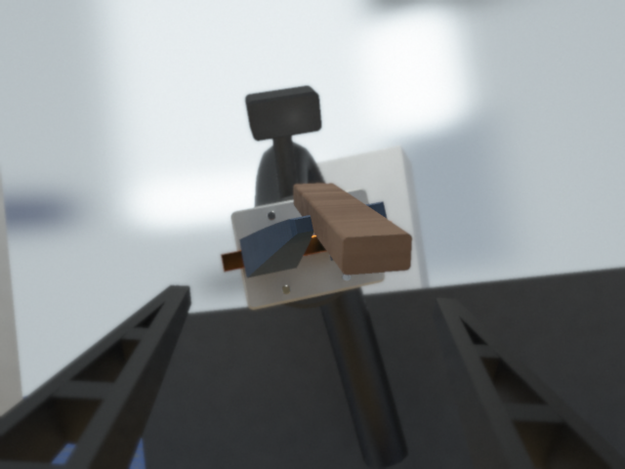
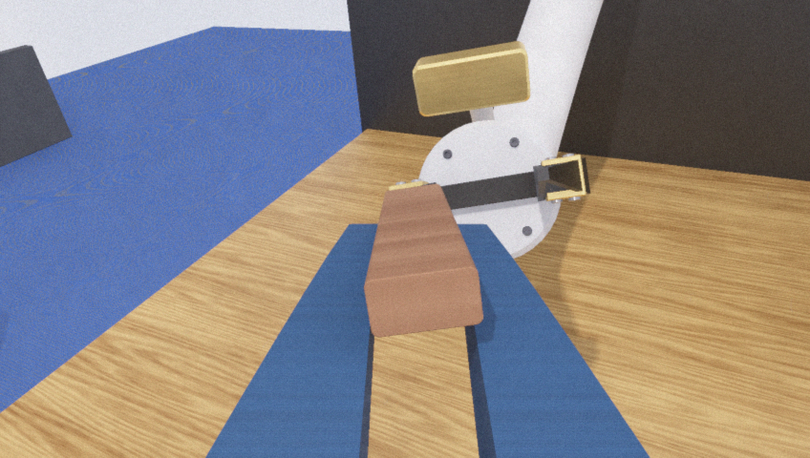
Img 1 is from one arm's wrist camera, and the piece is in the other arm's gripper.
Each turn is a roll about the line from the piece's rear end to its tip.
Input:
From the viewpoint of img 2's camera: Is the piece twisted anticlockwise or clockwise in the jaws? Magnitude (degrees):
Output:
8.0° anticlockwise
